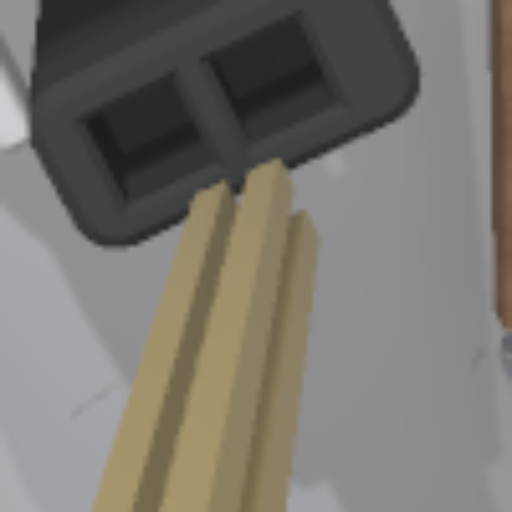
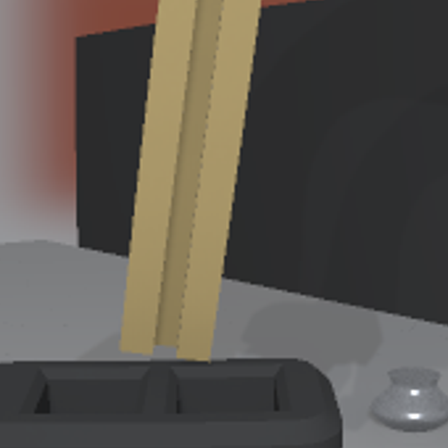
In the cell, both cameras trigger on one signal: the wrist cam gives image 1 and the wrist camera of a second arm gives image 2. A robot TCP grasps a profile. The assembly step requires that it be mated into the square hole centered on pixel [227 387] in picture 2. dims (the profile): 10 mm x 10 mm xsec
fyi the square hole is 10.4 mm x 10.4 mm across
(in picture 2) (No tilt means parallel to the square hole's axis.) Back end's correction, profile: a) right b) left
b
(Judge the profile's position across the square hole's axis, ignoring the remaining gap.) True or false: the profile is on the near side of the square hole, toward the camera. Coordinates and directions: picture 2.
False
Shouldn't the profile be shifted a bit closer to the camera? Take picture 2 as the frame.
Yes
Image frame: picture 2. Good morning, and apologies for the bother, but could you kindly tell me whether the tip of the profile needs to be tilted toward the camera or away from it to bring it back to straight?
Toward
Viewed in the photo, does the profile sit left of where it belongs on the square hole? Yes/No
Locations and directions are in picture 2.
Yes
